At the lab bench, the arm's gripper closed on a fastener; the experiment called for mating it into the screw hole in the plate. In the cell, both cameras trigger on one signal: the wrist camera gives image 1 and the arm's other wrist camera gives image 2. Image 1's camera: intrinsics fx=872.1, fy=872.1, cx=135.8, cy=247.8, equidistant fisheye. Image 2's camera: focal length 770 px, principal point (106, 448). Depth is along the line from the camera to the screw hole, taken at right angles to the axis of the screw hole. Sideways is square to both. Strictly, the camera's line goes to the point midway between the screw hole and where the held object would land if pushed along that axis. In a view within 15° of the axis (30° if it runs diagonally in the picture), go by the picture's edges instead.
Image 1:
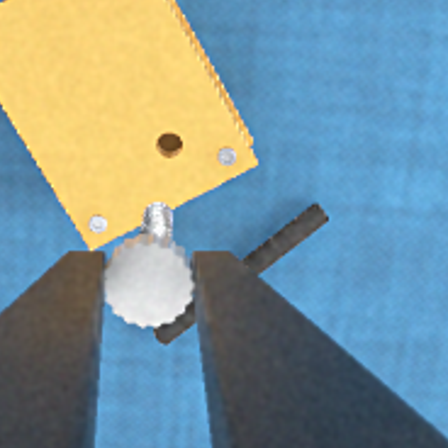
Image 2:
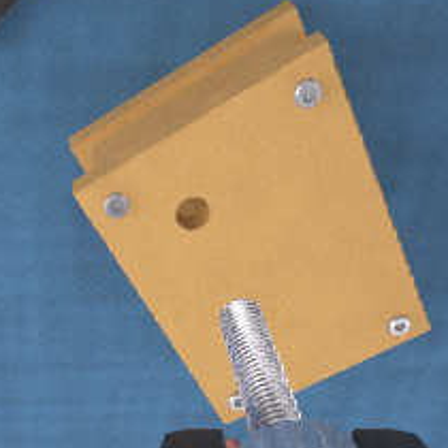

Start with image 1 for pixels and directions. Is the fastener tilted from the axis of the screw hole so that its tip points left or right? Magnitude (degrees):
0°
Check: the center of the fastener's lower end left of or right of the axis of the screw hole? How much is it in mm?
Left, 0.5 mm
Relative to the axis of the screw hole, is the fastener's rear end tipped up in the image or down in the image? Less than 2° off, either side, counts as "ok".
ok
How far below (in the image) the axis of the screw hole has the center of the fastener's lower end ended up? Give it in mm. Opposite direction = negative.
4.2
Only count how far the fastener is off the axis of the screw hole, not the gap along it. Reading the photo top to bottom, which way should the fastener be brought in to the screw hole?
Toward the top
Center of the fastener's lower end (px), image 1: (158, 215)
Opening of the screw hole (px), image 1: (169, 145)
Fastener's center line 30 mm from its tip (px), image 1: (149, 275)
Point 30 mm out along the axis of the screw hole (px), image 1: (163, 180)
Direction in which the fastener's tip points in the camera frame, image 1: [0.07, -0.35, 0.93]
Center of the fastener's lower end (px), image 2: (240, 316)
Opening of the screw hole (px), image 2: (193, 213)
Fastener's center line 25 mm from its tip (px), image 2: (280, 439)
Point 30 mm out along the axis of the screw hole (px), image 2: (221, 304)
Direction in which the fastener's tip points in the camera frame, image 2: [-0.05, -0.67, 0.74]
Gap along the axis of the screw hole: 39.7 mm
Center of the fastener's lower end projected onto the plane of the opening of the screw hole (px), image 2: (197, 190)
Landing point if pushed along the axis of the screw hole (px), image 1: (167, 162)
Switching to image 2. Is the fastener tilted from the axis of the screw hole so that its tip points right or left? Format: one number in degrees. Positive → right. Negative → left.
0
